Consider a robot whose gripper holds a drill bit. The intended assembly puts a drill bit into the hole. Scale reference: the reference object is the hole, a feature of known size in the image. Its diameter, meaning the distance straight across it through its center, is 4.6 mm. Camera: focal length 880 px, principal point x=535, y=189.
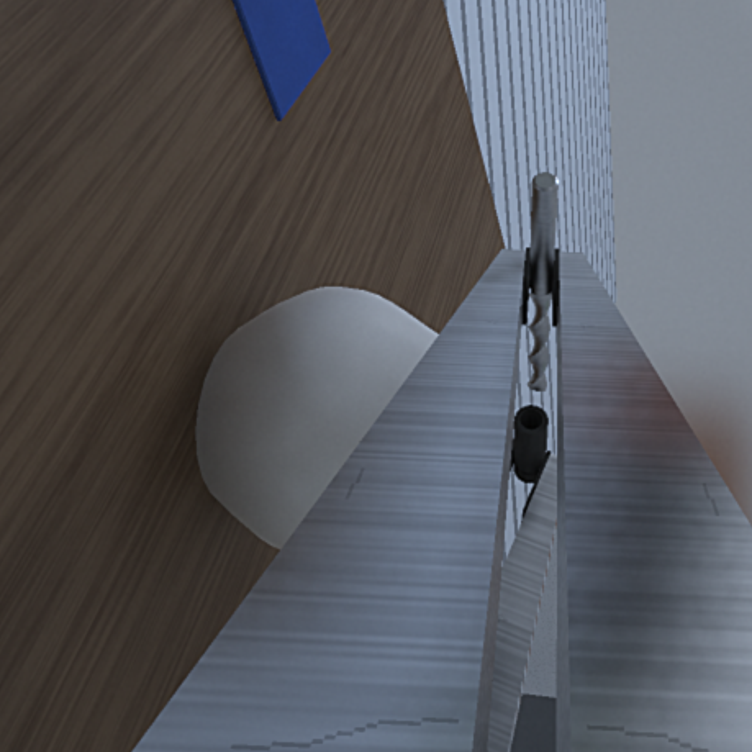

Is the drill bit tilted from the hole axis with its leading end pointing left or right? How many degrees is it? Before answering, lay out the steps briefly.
Leading end at x=536, y=387
50 mm back along its center line: x=543, y=235
If it were straight, that would be at x=543, y=235
The difference has a component of 0.1 px left
At about 5.86 px/mm, that's 0.1 / 5.86 = 0.0 mm
Its rear end leans asin(0.0 / 50) = 0° that way
=> 0°

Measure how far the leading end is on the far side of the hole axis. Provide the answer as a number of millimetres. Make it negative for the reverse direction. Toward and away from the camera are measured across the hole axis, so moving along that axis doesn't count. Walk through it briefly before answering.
Leading end at x=536, y=387, hole at x=531, y=419
Gap along the axis ≈ 0.9 mm
Pushed straight in, it lands at x=536, y=389
Its miss has a component of 30.2 px farther from the camera
Scale that way ≈ 4.26 px/mm
Offset = 30.2 / 4.26 = 7.1 mm
=> 7.1

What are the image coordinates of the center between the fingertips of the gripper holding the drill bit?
x=541, y=269

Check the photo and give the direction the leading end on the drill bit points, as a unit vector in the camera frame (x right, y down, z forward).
[-0.02, 0.68, 0.73]
